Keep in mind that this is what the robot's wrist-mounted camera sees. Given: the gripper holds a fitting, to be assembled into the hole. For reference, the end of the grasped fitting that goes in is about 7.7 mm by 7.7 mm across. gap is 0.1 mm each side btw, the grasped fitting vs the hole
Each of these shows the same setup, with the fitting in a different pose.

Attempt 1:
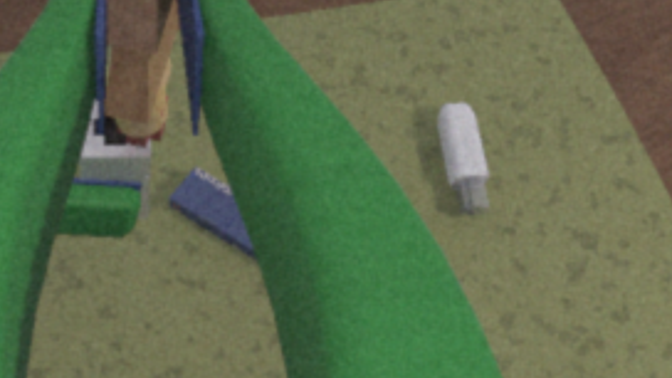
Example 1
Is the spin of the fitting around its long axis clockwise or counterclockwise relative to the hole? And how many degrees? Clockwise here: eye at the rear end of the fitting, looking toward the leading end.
Clockwise, 15.4 degrees
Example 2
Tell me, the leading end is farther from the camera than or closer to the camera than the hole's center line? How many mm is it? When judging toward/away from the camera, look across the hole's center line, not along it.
Closer, 3.5 mm

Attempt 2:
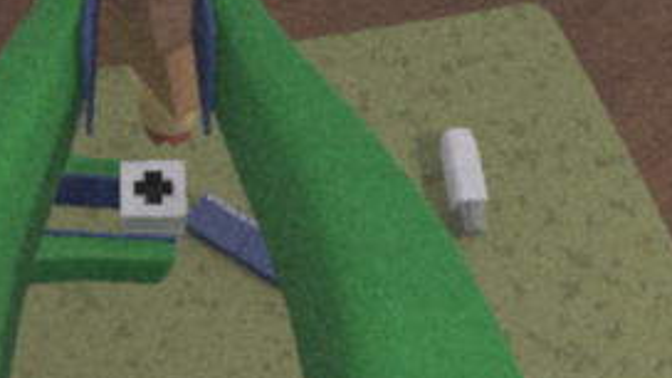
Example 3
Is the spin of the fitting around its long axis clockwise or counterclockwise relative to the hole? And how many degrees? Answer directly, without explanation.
Counterclockwise, 31.9 degrees
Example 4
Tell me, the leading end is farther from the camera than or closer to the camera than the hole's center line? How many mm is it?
Closer, 2.0 mm

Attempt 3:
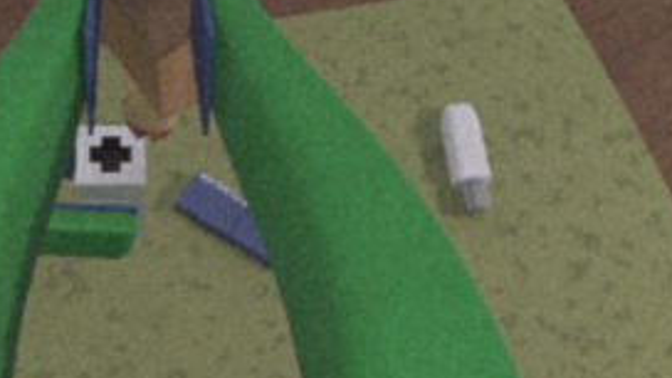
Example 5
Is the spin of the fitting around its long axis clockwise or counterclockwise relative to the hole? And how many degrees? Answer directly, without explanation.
Counterclockwise, 29.8 degrees
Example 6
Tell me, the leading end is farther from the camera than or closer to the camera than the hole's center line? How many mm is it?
Closer, 0.5 mm

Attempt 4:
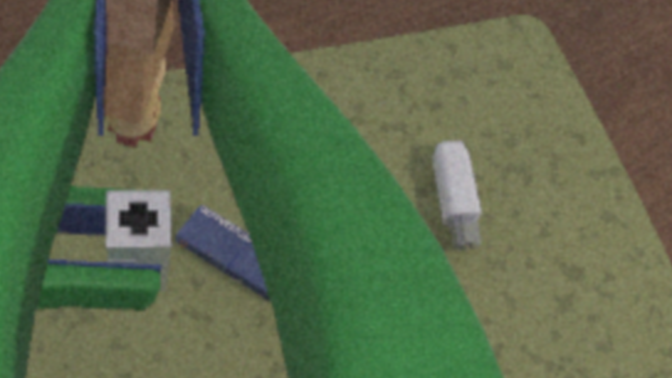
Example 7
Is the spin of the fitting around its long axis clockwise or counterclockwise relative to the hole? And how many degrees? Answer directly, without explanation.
Clockwise, 16.2 degrees
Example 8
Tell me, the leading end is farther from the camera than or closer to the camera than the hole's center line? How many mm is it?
Farther, 2.2 mm

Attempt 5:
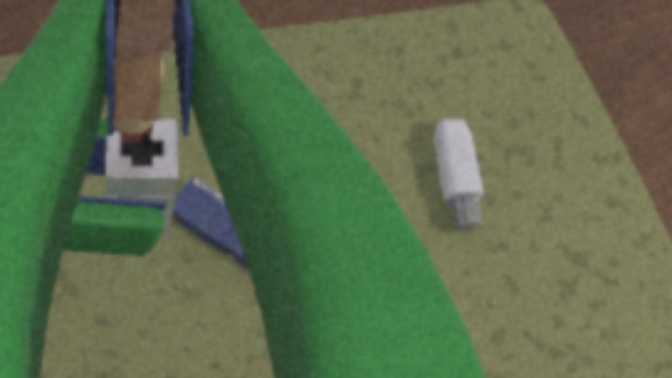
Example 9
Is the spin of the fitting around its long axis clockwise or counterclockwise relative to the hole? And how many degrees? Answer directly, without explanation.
Counterclockwise, 0.5 degrees
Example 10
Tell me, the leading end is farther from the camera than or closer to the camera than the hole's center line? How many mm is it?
Farther, 0.2 mm

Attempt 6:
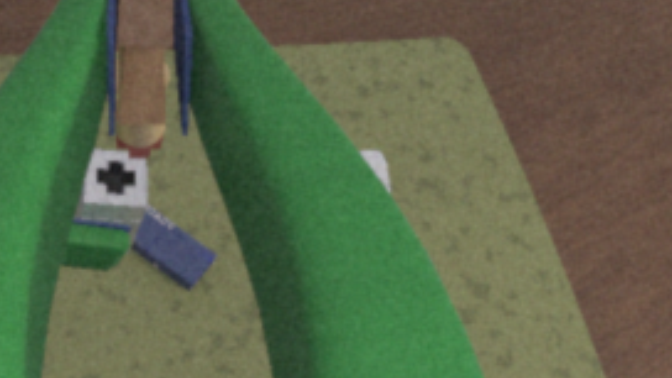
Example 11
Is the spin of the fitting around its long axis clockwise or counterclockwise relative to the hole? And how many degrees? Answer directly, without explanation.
0.0 degrees
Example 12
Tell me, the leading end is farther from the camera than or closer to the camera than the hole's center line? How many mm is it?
Closer, 8.6 mm

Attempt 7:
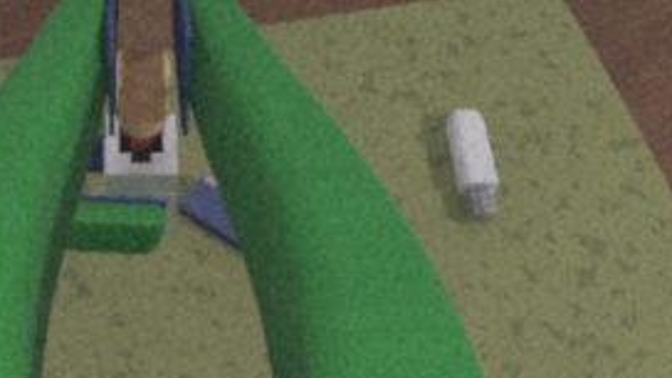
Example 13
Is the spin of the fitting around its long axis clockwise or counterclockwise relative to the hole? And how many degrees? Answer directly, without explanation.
0.0 degrees
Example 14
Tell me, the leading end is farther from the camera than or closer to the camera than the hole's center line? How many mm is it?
0.0 mm

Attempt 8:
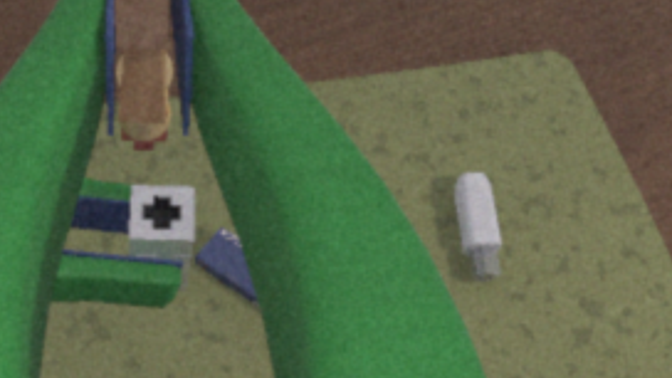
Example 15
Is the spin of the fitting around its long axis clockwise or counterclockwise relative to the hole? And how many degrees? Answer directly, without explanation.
Clockwise, 0.4 degrees
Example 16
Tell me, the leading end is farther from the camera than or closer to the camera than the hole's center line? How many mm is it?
Closer, 1.8 mm
